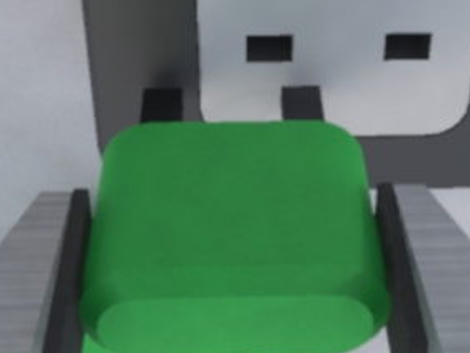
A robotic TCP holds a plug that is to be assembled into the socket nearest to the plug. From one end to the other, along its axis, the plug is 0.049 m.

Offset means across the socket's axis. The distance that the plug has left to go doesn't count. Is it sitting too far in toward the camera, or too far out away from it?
Too far out away from it
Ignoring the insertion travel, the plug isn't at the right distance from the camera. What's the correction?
Bring it closer to the camera.
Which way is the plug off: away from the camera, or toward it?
away
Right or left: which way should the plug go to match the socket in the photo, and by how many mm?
Right, 17.8 mm
